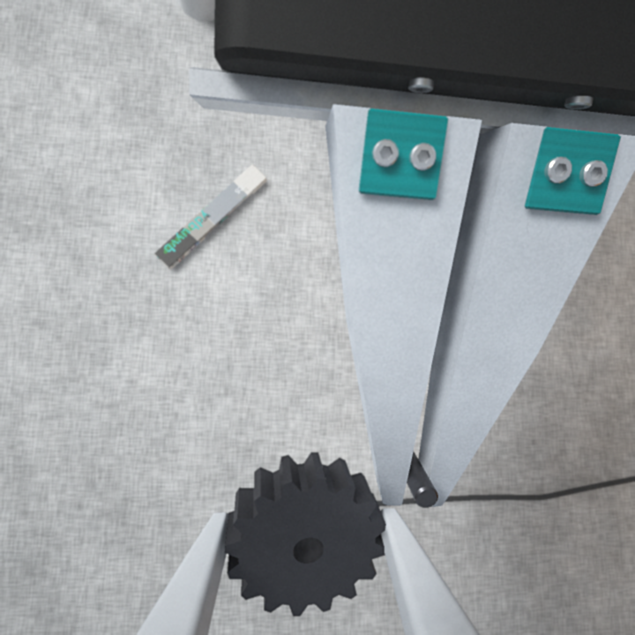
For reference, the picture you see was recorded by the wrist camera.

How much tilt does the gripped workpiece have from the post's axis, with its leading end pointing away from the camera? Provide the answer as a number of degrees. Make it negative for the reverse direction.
-5

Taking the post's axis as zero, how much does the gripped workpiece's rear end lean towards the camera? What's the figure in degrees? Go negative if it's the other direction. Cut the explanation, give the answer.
-5

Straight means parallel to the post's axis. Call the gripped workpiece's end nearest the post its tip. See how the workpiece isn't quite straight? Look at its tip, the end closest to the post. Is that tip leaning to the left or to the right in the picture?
Left

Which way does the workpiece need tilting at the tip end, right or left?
Right

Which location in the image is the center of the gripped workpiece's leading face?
(303, 517)

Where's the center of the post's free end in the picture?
(427, 498)

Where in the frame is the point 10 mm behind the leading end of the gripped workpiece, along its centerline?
(308, 548)

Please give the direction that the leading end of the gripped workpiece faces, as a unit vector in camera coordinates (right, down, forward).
[-0.14, -0.24, 0.96]

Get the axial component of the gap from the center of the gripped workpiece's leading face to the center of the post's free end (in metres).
0.003

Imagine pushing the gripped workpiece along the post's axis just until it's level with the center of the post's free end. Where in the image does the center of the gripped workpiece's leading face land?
(303, 511)
